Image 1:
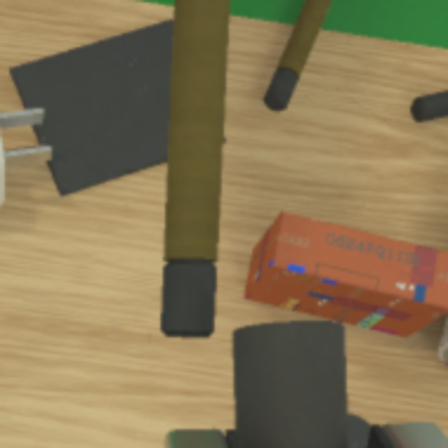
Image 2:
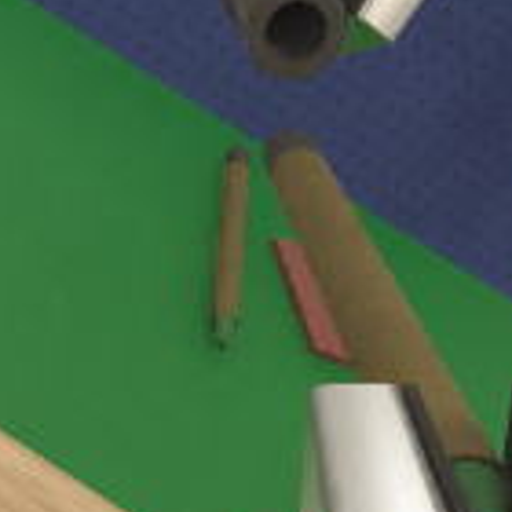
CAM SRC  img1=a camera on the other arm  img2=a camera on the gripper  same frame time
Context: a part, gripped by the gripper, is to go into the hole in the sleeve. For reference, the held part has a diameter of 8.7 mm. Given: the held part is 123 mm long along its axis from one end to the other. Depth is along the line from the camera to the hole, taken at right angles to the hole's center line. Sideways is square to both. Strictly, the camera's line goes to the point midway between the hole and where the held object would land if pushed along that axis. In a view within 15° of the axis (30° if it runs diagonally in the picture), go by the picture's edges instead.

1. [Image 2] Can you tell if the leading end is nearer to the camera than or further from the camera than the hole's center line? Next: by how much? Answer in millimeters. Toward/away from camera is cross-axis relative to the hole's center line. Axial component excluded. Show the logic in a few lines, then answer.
Image 2: leading end at [289, 153], hole at [296, 31]
Image 1: leading end at [186, 337], hole at [287, 327]
Let g be the gap along the axis, d the offset away from image 2's camera, and s the offset to the right in image 2
s ≈ -8.0 mm
In image 2 it looks 17.1 mm out along the axis: 0.33 g + 0.94 d + 0.05 s = 17.1
In image 1 it looks -0.8 mm out along the axis: 0.99 g - 0.03 d + 0.1 s = -0.8
Solving: g = 0.6 mm, d = 18.4 mm
So: Further, 18.4 mm
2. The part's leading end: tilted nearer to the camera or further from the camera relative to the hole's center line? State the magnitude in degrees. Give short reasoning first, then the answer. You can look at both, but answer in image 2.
Leading end at [289, 153]
50 mm back along its center line: [344, 263]
If it were straight, that would be at [340, 301]
The difference has a component of 32.8 px nearer to the camera
At about 6.69 px/mm, that's 32.8 / 6.69 = 4.9 mm
Its tail end leans asin(4.9 / 50) = 6° that way, so its leading end points further from the camera
So: Further, 6°
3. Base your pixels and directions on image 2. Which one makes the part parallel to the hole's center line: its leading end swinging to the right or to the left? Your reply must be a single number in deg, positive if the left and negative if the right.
-3
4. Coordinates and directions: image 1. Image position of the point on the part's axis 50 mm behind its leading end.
[201, 18]
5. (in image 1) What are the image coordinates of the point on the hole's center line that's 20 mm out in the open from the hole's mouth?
[283, 188]
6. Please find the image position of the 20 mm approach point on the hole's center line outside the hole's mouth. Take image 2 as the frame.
[316, 75]
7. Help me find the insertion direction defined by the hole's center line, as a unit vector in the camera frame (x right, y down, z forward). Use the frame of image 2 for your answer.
[-0.02, -0.52, 0.86]
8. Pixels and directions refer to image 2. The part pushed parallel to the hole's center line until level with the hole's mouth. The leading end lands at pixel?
[288, 152]
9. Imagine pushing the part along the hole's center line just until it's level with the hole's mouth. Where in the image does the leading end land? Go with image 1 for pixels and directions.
[186, 340]
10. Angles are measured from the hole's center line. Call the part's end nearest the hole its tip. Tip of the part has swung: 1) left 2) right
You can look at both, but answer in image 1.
1
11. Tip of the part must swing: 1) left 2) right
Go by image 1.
2
